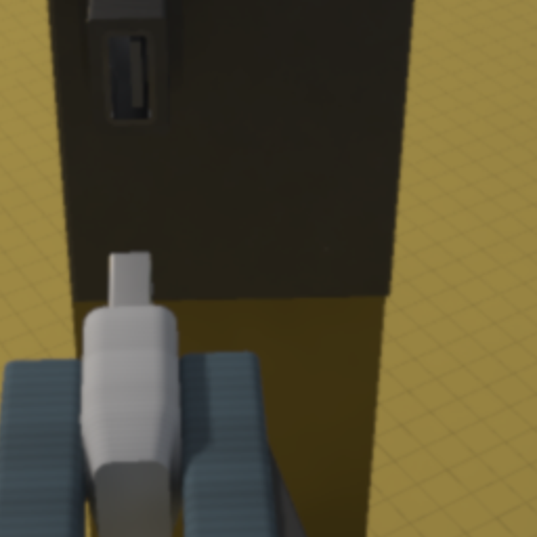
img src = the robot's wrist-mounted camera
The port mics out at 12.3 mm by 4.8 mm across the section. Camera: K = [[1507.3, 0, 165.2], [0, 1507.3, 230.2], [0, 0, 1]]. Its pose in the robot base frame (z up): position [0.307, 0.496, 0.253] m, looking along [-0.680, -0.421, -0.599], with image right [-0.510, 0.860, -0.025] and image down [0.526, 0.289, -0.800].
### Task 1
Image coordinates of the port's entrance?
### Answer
(129, 78)
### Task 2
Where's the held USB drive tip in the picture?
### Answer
(132, 293)
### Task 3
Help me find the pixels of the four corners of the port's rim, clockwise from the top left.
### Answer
(108, 36), (146, 35), (149, 119), (112, 119)
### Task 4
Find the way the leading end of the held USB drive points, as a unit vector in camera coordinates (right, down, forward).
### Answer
[-0.02, -0.59, 0.81]
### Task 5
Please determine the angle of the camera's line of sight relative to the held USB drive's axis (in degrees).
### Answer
39 deg
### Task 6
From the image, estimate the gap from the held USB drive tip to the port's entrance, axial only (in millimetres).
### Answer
30 mm
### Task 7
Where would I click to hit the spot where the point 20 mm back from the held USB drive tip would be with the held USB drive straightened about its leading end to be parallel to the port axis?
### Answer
(128, 414)
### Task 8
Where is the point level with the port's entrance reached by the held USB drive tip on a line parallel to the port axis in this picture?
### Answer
(136, 146)
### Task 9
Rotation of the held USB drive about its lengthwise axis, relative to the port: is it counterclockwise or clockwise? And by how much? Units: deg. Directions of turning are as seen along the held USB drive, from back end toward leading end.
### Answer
0 deg
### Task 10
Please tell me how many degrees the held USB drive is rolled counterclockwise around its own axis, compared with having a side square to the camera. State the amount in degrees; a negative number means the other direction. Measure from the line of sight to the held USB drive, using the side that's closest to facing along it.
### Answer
2
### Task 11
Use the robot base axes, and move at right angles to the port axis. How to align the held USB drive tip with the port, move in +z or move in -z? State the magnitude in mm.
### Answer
+z, 10 mm
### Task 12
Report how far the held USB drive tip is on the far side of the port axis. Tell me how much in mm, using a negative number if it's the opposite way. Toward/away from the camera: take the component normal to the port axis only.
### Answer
10
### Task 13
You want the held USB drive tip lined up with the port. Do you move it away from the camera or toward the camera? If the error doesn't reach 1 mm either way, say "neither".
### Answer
Toward
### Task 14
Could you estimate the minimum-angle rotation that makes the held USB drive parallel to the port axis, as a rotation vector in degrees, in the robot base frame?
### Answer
[0, 1, -1]
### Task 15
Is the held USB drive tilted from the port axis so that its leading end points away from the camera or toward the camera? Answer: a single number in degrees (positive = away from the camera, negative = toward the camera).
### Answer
1
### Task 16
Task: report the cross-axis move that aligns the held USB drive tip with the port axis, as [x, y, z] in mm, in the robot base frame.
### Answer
[0.3, -0.5, 10.4]
